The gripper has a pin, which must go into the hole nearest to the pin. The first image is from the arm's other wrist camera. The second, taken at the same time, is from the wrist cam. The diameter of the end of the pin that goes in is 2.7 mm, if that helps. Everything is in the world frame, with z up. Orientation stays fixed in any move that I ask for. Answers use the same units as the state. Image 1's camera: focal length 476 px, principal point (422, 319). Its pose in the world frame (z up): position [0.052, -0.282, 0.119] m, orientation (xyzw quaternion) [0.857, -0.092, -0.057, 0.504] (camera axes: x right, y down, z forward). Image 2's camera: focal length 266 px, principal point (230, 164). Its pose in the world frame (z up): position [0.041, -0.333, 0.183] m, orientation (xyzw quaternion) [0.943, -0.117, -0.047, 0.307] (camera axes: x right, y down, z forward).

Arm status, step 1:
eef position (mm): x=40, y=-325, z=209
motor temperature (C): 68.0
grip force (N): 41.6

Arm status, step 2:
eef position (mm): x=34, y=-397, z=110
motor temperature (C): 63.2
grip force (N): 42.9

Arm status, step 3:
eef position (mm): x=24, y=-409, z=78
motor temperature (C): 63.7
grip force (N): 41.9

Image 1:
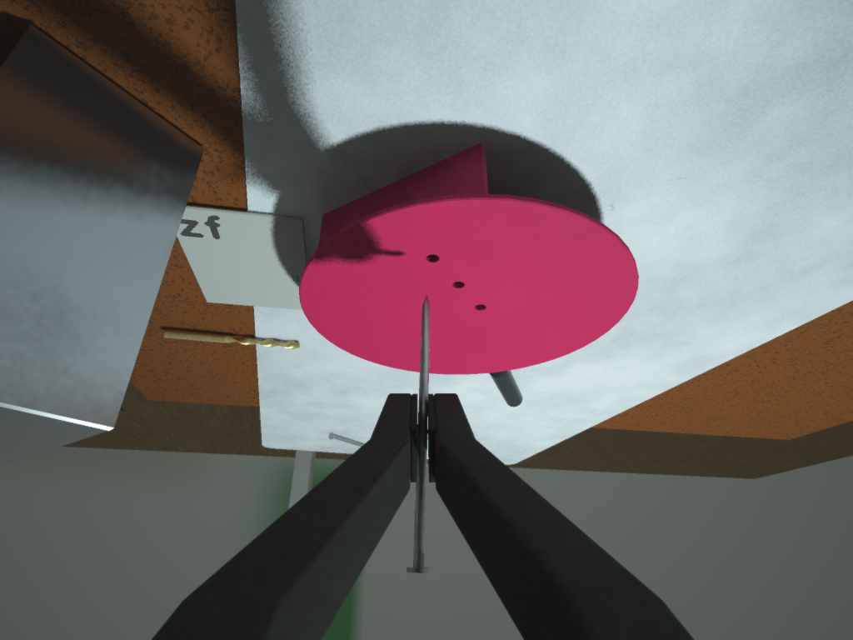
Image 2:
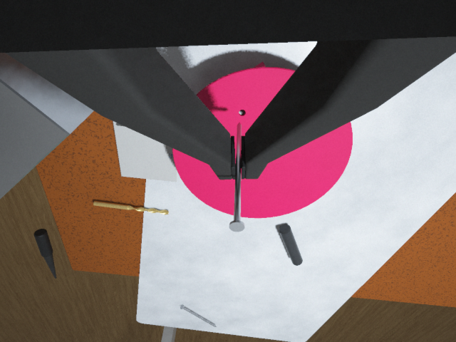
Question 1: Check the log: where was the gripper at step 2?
x=34, y=-397, z=110

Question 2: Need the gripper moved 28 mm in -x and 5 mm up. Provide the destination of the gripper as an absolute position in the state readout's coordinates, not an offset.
x=-4, y=-409, z=83

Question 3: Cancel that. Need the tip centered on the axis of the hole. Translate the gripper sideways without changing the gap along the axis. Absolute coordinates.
x=26, y=-410, z=78
